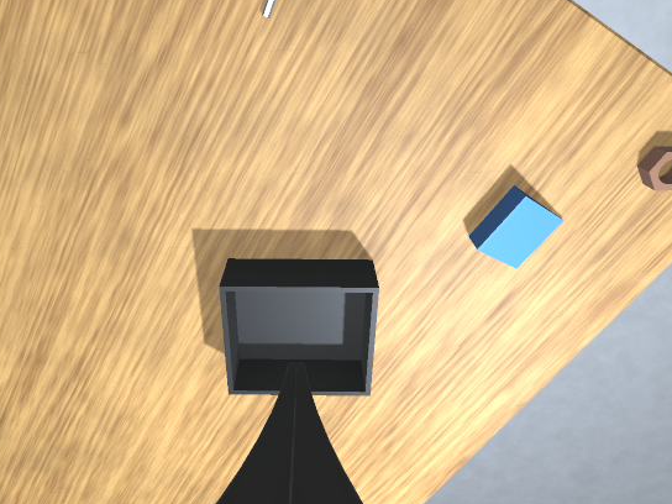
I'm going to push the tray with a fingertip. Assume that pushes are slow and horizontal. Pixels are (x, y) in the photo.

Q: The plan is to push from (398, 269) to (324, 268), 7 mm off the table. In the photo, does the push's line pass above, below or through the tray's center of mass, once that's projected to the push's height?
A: Above it

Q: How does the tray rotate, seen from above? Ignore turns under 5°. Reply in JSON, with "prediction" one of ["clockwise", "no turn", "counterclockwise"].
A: {"prediction": "counterclockwise"}
